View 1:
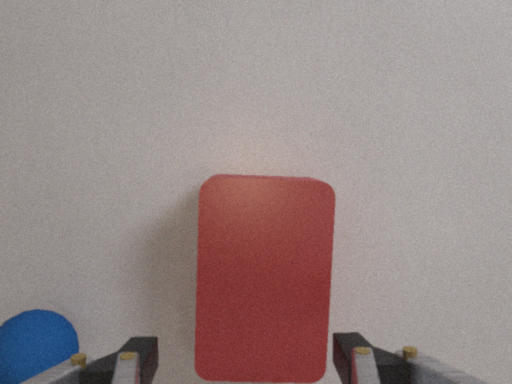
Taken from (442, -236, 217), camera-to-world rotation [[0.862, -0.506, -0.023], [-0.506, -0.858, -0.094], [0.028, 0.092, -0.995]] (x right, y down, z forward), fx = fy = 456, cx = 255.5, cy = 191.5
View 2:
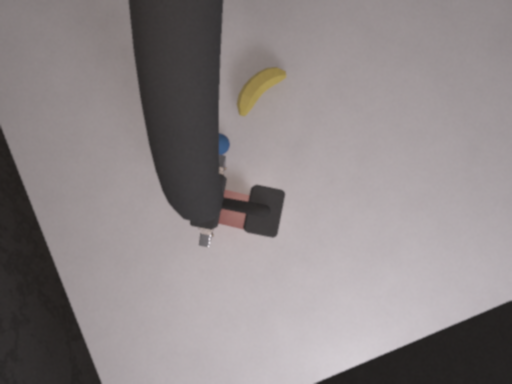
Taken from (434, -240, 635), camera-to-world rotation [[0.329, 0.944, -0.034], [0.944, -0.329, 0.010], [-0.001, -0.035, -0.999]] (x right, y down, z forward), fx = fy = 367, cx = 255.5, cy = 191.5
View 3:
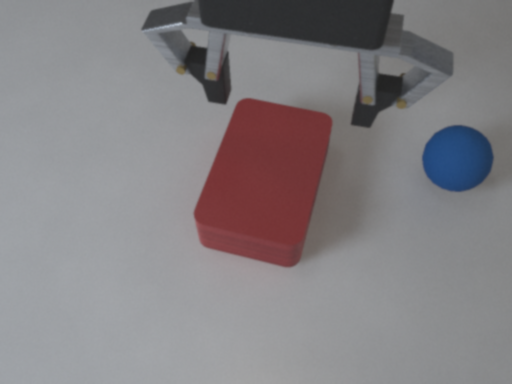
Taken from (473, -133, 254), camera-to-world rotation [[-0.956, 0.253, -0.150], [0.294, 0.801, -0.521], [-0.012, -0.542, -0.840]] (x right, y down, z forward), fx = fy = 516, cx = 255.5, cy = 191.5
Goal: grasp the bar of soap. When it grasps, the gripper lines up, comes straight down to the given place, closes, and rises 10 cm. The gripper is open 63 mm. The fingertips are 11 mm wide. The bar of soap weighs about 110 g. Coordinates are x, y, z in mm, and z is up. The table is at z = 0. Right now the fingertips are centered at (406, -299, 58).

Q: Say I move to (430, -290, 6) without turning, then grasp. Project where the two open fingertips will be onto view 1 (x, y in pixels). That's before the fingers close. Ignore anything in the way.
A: (212, 263) and (346, 261)

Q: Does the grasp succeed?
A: No.

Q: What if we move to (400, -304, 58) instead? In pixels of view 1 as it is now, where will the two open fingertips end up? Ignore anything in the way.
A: (152, 373) and (325, 369)

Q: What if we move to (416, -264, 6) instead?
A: (157, 231) and (292, 229)

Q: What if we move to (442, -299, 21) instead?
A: (244, 273) and (386, 271)

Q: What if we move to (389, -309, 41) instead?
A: (142, 374) and (299, 371)

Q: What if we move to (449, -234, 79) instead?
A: (152, 133) and (361, 131)

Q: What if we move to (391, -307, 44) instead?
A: (142, 372) and (301, 369)

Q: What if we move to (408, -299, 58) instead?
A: (162, 349) and (336, 345)

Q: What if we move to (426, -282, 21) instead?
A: (192, 259) and (336, 257)
